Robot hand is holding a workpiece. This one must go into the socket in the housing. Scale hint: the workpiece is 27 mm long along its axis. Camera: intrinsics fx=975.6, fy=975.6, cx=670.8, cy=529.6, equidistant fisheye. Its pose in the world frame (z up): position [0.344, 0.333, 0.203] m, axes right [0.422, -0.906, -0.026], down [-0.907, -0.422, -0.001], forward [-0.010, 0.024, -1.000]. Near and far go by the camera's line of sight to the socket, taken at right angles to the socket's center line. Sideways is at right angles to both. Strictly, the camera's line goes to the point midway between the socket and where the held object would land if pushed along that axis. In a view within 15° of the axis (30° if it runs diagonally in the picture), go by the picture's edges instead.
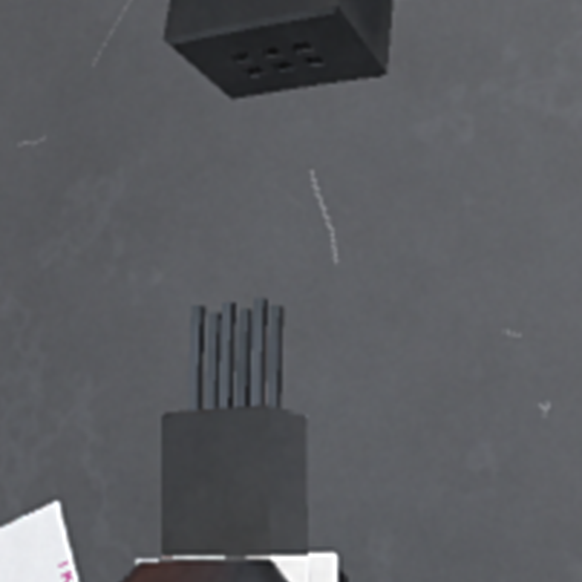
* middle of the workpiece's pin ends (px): (237, 306)
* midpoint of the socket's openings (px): (277, 59)
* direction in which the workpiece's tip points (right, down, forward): [-0.02, -1.00, -0.01]
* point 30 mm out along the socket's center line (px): (254, 453)
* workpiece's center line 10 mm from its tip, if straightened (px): (233, 447)
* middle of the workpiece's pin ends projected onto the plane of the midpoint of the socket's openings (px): (258, 57)
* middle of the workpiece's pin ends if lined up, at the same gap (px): (257, 307)
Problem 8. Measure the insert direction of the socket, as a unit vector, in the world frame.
[0.90, 0.44, 0.01]
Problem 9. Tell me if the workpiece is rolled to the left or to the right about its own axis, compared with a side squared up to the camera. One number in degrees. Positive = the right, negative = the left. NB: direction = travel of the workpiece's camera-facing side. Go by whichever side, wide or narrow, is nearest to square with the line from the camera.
-29
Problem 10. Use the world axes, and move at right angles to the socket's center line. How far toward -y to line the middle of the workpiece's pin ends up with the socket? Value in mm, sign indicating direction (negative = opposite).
1.1
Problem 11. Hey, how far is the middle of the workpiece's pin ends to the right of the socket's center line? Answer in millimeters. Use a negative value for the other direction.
-1.5
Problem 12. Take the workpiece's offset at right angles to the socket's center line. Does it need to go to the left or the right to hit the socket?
right
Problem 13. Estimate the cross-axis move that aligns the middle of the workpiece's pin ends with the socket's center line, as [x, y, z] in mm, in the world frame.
[0.5, -1.1, -0.8]
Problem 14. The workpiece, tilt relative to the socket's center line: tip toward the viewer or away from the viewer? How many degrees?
0°
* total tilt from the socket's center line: 0°
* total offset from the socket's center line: 1.5 mm
